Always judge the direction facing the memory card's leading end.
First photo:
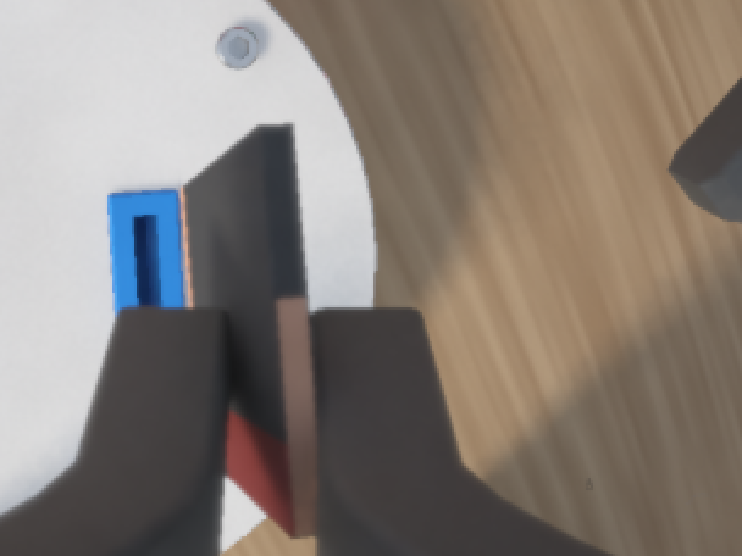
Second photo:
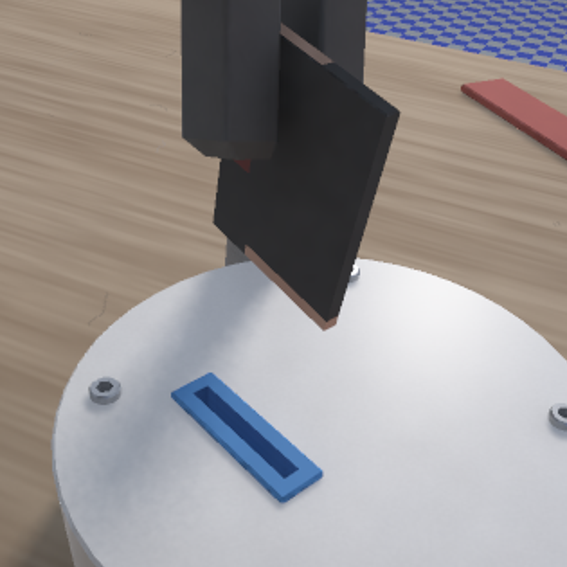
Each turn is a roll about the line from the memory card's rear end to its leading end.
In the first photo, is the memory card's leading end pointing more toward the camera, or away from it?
Away
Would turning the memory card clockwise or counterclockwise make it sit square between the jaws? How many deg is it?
Counterclockwise, 5.1°
